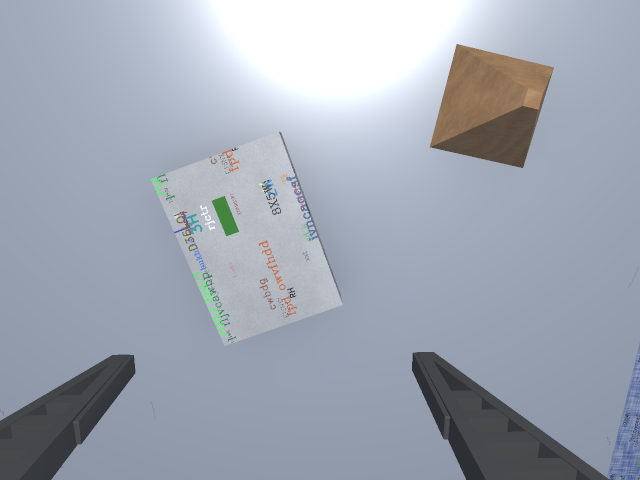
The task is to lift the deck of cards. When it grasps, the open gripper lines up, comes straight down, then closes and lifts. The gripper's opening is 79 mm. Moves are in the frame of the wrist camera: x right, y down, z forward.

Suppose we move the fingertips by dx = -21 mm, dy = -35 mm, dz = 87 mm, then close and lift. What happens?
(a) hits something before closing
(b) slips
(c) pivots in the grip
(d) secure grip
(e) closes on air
d

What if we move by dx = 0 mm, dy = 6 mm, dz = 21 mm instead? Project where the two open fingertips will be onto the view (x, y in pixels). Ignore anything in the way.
(162, 362) and (398, 360)

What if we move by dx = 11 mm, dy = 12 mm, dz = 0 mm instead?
(173, 406) and (449, 403)

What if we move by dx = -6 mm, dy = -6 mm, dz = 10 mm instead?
(129, 334) and (386, 332)

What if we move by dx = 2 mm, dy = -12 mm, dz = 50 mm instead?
(193, 297) and (391, 295)

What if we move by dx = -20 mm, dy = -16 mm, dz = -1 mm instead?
(63, 309) and (344, 307)

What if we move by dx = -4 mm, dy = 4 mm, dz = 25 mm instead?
(155, 355) and (385, 353)

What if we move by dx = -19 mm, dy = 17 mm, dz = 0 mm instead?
(69, 423) and (347, 419)

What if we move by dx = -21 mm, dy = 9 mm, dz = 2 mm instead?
(66, 391) and (339, 388)
